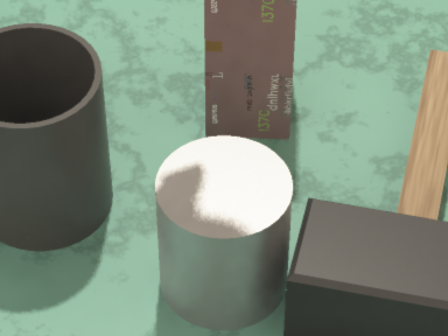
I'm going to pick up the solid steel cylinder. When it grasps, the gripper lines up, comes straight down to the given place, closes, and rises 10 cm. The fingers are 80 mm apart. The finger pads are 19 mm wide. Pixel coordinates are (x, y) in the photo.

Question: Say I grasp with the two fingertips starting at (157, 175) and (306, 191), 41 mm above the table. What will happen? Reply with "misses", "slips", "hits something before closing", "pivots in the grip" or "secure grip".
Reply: slips
